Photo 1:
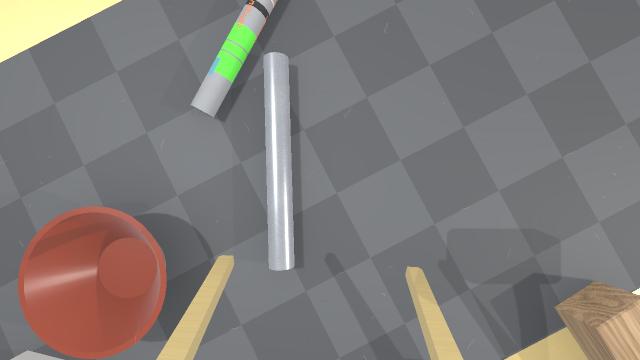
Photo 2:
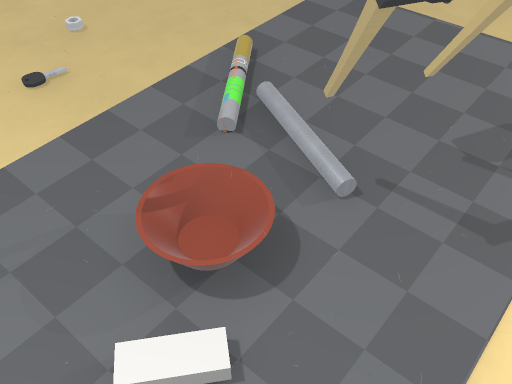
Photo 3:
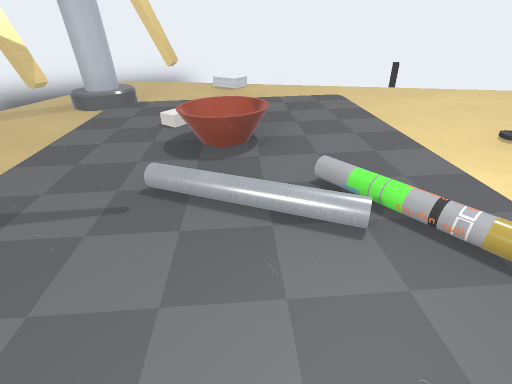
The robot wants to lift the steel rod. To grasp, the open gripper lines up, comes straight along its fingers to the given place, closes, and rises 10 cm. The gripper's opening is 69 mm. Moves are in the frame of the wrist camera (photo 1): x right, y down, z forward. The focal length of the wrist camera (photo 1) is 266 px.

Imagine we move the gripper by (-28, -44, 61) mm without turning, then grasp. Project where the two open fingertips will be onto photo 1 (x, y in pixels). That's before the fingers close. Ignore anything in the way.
(220, 161) and (329, 167)

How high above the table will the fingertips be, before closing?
18 mm

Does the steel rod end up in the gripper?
No.

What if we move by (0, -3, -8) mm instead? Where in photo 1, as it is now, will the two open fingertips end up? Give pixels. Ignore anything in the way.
(226, 258) and (413, 270)

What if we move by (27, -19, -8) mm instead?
(298, 214) and (485, 225)

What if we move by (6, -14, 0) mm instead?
(247, 225) and (420, 236)

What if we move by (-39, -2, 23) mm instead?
(169, 242) and (311, 251)
